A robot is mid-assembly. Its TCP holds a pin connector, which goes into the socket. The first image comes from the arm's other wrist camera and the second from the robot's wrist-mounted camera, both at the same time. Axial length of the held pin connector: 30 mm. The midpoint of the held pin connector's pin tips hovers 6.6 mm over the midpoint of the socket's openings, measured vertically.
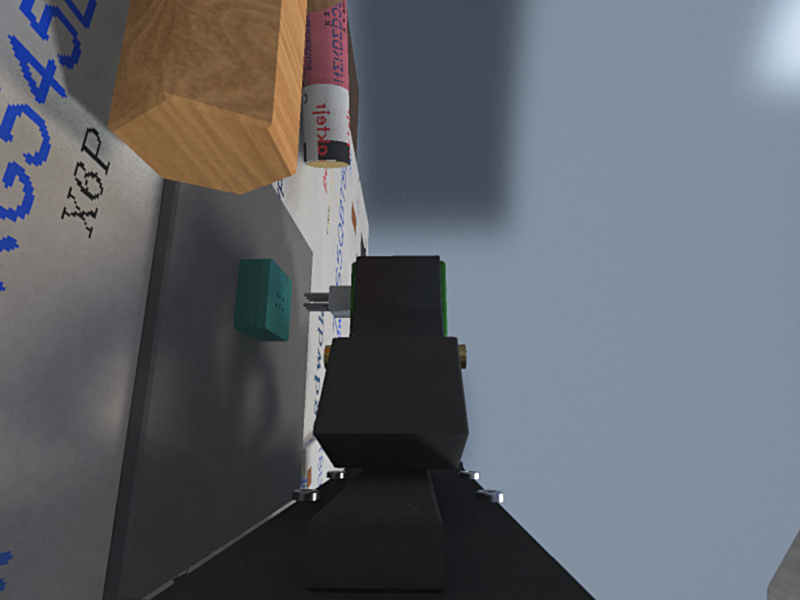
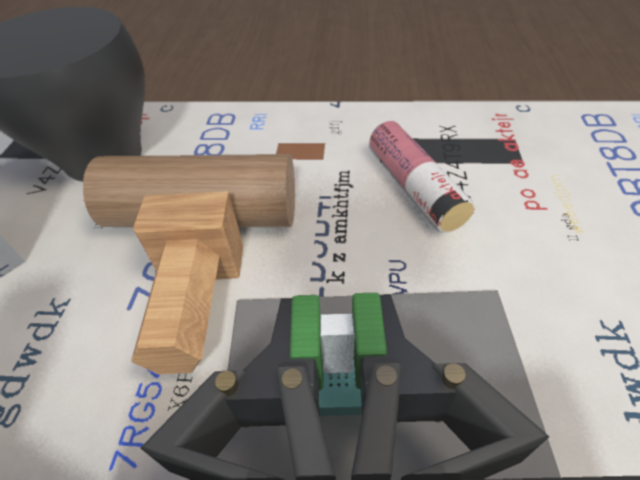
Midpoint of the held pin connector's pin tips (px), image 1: [306, 302]
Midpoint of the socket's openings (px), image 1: [280, 302]
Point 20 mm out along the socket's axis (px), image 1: [360, 301]
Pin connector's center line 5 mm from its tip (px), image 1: [326, 302]
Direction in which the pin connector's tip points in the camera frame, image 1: [-1.00, 0.01, 0.03]
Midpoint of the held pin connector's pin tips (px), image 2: [338, 372]
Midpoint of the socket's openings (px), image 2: [338, 380]
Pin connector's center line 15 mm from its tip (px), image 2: [337, 349]
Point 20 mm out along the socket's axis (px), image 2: [337, 352]
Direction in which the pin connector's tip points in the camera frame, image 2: [0.04, 0.66, 0.75]
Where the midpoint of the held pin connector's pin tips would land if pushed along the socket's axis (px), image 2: [338, 380]
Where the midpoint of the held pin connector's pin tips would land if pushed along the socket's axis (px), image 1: [280, 302]
